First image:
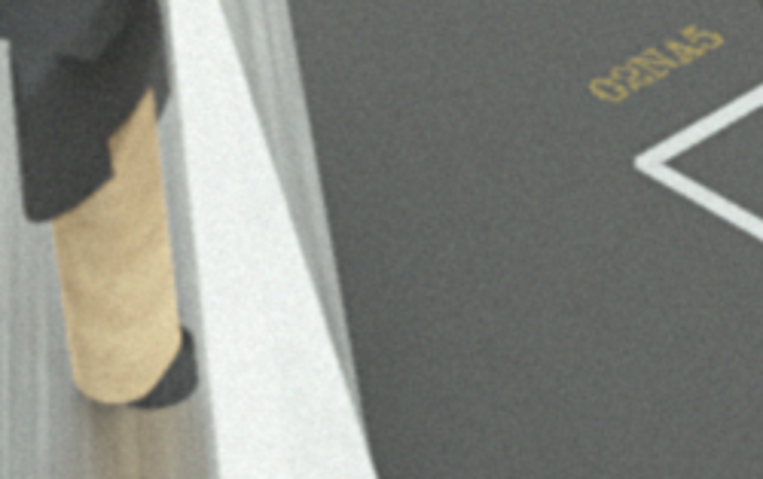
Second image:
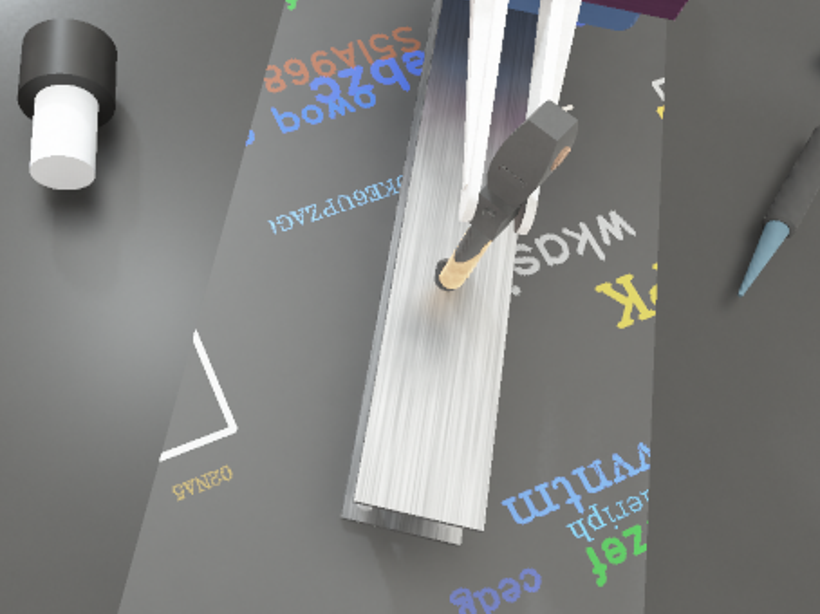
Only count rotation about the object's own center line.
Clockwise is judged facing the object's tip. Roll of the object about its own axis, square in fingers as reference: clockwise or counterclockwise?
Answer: Counterclockwise
